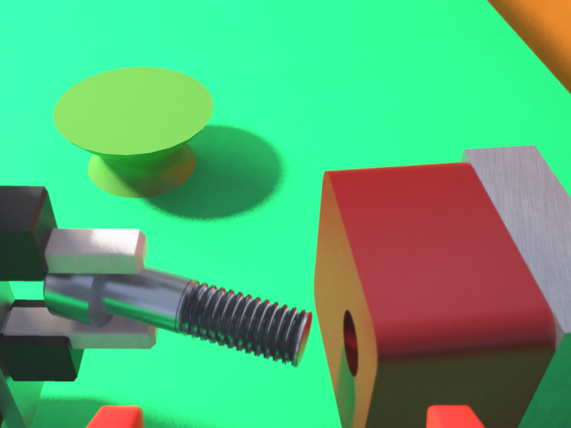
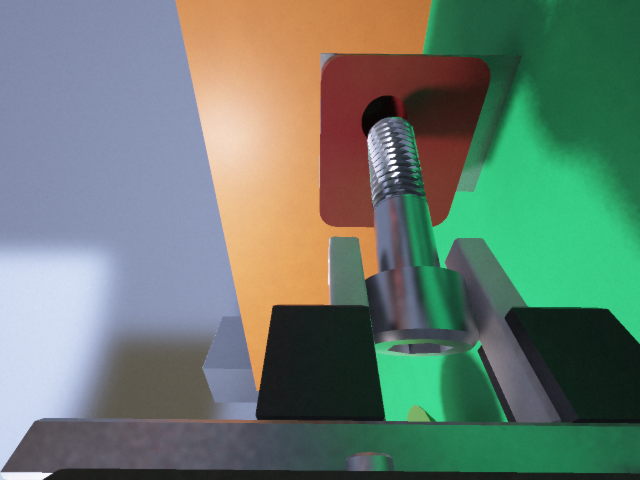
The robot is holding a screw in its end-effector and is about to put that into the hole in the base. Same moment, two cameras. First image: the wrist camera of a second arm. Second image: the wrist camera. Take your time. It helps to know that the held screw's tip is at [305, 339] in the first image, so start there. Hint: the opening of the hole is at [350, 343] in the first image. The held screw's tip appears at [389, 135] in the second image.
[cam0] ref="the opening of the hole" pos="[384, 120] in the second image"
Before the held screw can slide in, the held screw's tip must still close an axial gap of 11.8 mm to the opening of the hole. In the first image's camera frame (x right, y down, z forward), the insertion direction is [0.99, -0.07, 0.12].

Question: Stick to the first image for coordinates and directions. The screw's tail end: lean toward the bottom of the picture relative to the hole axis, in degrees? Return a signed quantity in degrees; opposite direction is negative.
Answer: -21

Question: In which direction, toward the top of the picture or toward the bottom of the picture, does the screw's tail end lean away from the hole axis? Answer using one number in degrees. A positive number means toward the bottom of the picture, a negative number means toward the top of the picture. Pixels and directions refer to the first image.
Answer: -21

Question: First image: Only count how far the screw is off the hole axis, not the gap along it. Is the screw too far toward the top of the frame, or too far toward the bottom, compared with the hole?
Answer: Too far toward the top

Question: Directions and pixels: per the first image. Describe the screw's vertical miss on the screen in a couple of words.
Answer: Too far up

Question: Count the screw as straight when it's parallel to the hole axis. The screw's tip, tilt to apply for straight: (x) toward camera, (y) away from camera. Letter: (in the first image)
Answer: y

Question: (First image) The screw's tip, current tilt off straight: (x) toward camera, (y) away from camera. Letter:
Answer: x

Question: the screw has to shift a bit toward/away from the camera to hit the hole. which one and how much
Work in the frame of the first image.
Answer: toward, 1.5 mm

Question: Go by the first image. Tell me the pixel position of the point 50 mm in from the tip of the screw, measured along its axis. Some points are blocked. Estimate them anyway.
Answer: [132, 291]

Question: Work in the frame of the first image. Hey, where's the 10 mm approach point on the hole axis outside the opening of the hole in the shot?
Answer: [313, 346]

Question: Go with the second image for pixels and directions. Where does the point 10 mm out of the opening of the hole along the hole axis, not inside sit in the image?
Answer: [389, 126]

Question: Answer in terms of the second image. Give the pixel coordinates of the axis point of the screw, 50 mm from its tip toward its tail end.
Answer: [407, 263]

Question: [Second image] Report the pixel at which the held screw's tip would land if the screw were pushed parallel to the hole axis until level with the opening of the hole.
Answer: [383, 127]

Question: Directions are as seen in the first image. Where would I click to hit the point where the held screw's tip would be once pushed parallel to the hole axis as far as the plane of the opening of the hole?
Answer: [348, 335]

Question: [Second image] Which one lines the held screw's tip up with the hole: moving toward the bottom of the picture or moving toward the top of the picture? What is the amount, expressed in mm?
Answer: Up, 2.5 mm
